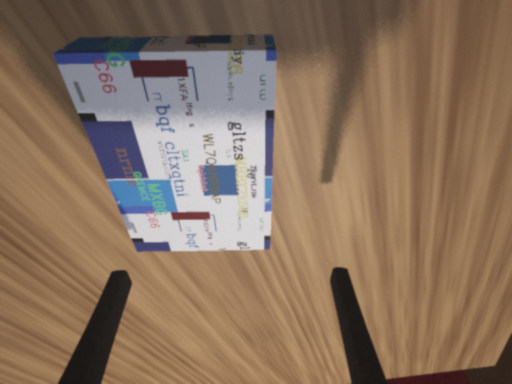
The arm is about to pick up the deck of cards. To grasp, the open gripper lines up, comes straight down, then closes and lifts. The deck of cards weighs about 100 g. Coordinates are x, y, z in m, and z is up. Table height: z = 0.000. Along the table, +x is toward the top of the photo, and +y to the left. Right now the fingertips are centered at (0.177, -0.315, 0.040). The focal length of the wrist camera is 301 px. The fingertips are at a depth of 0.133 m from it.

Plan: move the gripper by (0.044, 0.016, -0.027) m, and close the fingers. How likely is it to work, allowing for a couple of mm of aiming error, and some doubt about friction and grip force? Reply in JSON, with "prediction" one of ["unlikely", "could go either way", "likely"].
{"prediction": "likely"}

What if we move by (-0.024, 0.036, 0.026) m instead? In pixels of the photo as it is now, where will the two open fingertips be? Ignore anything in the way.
(41, 361) and (250, 358)

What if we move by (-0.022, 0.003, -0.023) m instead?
(147, 263) and (310, 261)

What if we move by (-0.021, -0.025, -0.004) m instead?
(193, 293) and (372, 290)

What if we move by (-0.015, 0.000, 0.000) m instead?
(138, 294) and (326, 292)
